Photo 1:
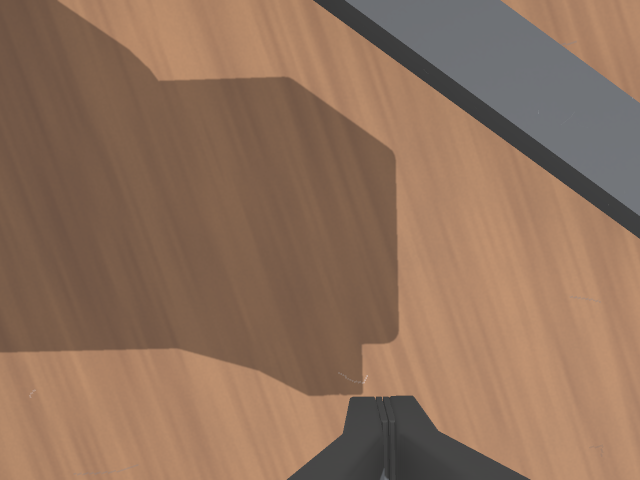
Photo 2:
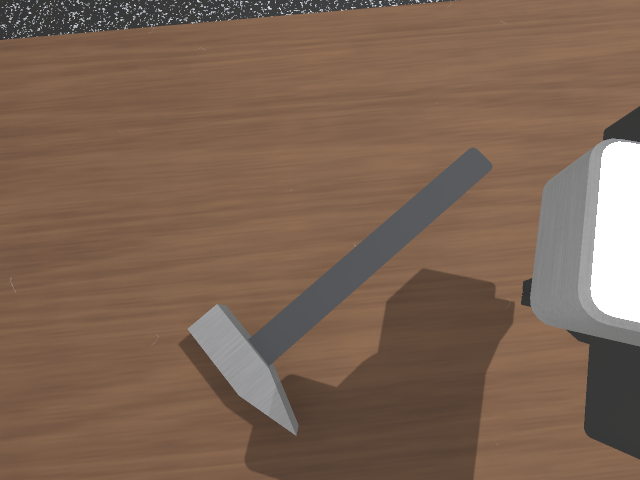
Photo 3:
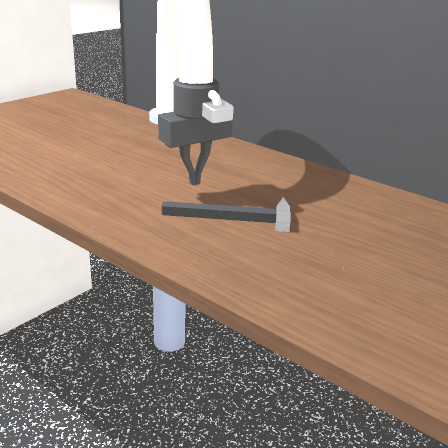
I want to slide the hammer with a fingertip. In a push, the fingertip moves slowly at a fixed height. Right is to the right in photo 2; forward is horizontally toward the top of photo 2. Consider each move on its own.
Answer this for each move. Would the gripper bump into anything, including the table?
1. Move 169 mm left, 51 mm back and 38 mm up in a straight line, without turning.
No
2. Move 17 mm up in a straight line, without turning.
No
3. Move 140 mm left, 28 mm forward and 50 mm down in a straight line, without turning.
Yes
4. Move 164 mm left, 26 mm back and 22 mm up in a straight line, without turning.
No
